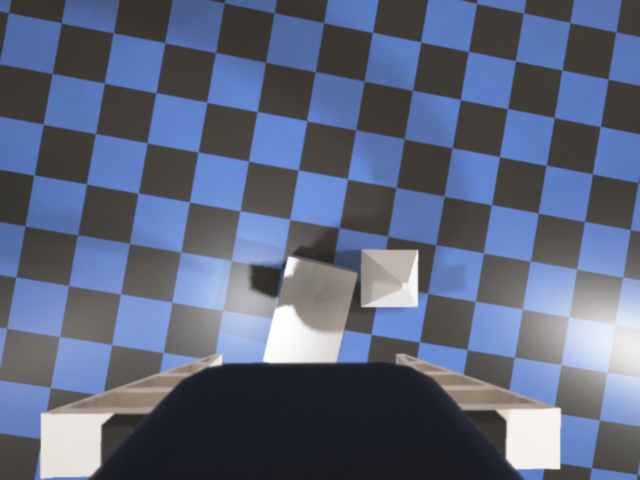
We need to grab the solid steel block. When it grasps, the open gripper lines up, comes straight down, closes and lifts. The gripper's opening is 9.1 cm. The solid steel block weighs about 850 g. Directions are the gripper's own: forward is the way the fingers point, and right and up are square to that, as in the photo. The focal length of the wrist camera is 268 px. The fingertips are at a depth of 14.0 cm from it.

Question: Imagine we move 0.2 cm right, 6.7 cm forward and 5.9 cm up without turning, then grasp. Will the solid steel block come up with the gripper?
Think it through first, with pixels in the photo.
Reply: Open fingertips: (254, 244) and (372, 245)
Their height above the table: 1.0 cm
Way in: clear.
Between the pads: nothing. They close 0.6 cm to the side of it.
Answer: No.

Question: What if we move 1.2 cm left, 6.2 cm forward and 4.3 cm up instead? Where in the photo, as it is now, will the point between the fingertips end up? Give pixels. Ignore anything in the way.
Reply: (295, 265)

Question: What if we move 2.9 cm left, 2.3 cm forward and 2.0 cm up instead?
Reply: (262, 310)
